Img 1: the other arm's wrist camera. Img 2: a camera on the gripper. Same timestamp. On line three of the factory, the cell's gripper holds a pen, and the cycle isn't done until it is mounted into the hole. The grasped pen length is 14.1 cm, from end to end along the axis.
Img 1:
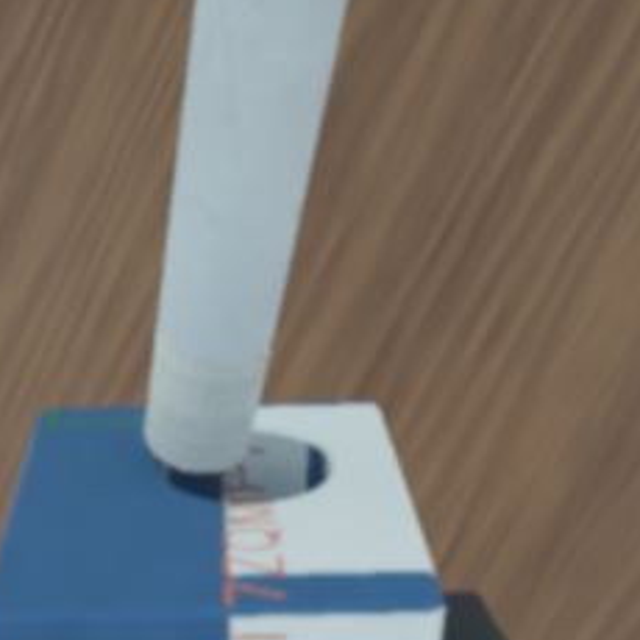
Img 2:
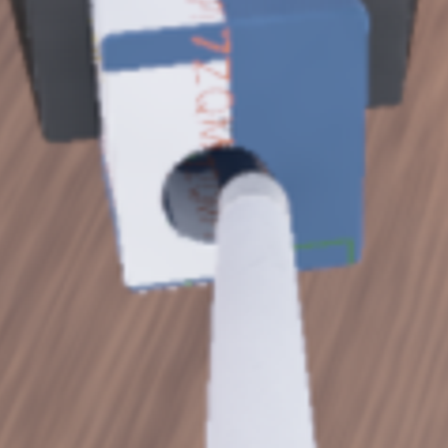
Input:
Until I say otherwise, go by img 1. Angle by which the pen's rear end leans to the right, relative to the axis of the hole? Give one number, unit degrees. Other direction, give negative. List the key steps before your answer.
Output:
Leading end at (196, 443)
30 mm back along its center line: (245, 149)
If it were straight, that would be at (186, 106)
The difference has a component of 58.5 px to the right
At about 12.53 px/mm, that's 58.5 / 12.53 = 4.7 mm
Its rear end leans asin(4.7 / 30) = 9° that way, so its leading end points to the left
Answer: 9
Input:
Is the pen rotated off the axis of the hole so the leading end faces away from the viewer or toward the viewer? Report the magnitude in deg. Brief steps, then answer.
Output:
If it were straight, the pen would be seen about 66° from end-on
It's seen about 49° from end-on
Its rear end leans 66 - 49 = 17° toward the viewer, so its leading end points away from the viewer
Answer: 17 deg away
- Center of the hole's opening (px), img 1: (247, 462)
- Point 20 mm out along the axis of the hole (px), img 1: (247, 253)
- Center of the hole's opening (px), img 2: (217, 197)
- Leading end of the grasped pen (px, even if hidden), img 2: (253, 206)
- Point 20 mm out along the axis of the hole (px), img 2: (241, 274)
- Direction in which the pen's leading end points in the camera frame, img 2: [-0.03, -0.47, 0.88]
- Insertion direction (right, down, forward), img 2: [-0.19, -0.70, 0.69]
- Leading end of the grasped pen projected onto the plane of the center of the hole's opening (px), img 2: (251, 201)
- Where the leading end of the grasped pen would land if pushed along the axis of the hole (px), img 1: (196, 457)
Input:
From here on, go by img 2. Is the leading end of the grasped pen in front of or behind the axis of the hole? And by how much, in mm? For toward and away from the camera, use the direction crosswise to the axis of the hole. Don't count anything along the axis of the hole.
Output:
2.4 mm behind
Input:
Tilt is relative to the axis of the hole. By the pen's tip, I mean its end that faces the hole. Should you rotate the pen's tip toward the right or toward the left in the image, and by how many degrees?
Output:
Toward the left, 5°
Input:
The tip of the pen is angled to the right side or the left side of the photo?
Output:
It is angled to the right side.
